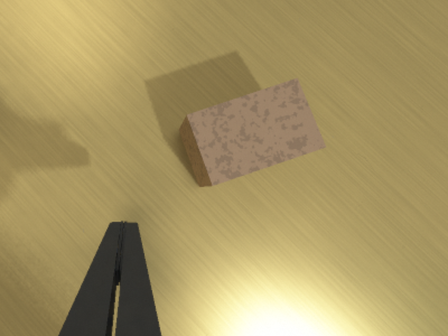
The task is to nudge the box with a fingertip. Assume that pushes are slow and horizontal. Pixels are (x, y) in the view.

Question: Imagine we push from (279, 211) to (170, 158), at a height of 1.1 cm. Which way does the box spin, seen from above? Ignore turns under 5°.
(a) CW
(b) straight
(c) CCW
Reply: a
